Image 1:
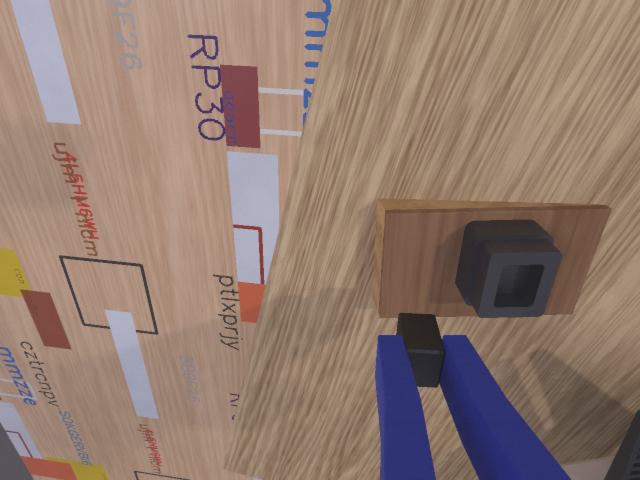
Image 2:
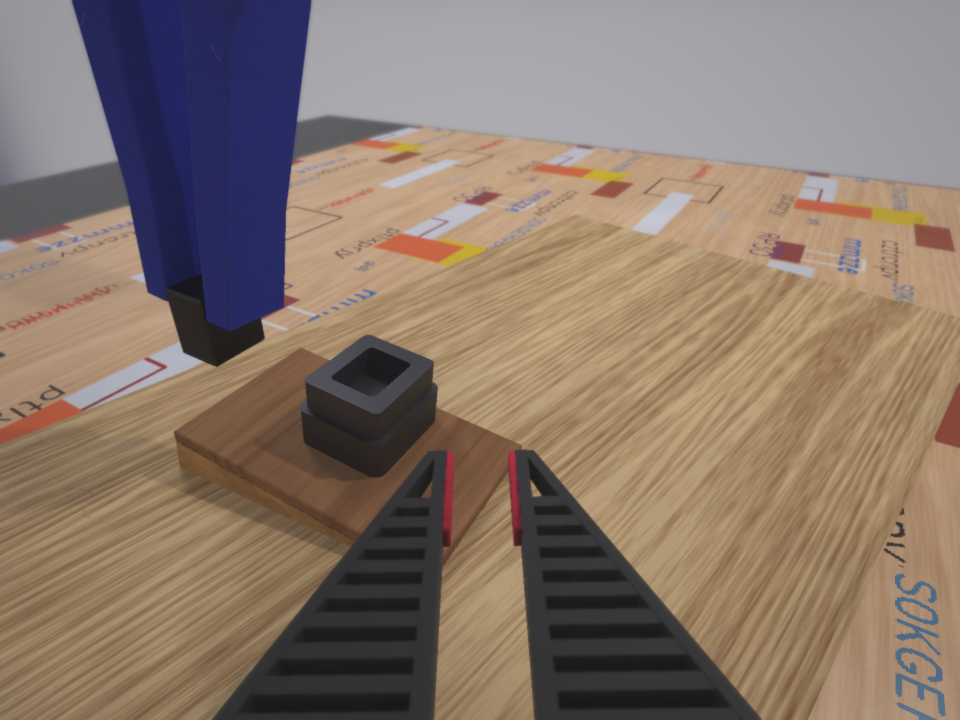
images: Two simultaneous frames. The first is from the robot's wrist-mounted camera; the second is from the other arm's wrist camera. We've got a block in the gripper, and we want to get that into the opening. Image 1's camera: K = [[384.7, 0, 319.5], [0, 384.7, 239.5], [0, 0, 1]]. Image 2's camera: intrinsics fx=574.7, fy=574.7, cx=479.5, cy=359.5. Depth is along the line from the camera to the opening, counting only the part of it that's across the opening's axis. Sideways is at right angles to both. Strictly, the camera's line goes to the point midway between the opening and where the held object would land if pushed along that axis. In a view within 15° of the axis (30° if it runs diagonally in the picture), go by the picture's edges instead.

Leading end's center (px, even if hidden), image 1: (414, 329)
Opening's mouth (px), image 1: (518, 286)
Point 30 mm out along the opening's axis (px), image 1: (559, 339)
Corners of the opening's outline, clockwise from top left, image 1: (503, 265), (545, 264), (532, 306), (492, 307)
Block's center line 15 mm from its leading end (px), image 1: (419, 356)
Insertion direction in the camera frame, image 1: [0.00, -0.49, 0.87]
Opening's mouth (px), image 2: (371, 370)
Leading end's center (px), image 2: (225, 347)
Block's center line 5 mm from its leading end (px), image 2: (222, 333)
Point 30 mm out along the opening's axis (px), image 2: (372, 286)
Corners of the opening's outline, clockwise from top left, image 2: (329, 377), (370, 346), (412, 364), (373, 398)
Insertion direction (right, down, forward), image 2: [-0.11, 0.81, 0.58]
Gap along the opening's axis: 2.8 mm
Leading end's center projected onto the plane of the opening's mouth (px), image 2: (226, 354)
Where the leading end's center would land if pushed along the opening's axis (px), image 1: (412, 325)
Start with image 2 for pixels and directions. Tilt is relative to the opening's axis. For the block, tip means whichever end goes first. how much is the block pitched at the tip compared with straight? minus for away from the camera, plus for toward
+3°
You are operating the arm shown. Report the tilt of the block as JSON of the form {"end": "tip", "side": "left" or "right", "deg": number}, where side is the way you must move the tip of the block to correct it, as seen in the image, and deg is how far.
{"end": "tip", "side": "left", "deg": 3}
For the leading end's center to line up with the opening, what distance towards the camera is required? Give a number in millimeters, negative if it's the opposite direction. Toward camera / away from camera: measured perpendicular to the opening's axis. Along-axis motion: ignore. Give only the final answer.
+14.9
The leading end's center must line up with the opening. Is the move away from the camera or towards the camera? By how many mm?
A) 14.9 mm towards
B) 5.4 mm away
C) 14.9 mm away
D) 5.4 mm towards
A
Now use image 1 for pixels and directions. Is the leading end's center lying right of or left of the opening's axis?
Left
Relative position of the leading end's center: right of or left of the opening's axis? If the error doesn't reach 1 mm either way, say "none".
Left
